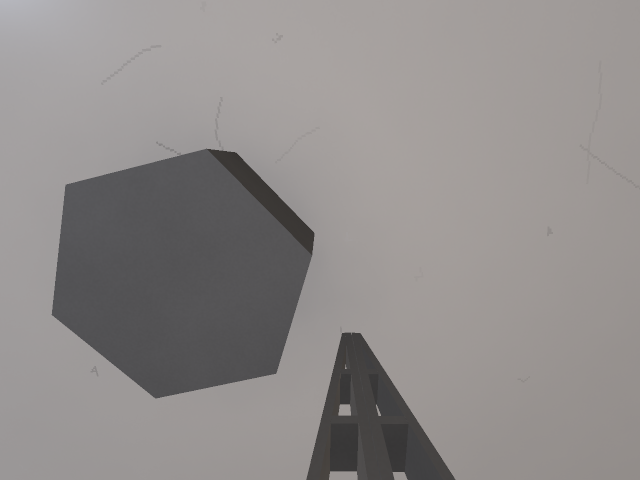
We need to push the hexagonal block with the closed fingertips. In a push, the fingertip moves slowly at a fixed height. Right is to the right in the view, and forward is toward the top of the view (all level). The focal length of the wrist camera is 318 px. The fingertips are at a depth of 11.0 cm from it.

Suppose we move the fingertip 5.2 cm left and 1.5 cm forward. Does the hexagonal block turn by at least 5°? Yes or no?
Yes

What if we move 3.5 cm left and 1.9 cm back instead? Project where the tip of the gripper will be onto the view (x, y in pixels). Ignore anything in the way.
(251, 386)

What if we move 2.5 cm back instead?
(349, 402)
